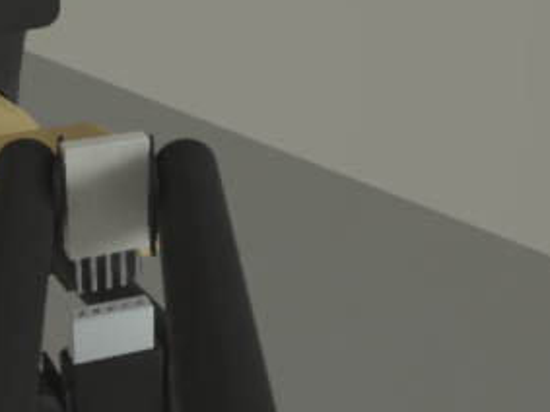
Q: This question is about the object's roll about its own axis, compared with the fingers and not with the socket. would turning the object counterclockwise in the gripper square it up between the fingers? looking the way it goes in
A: no

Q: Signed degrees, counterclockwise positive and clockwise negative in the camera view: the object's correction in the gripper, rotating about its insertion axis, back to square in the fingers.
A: -17°
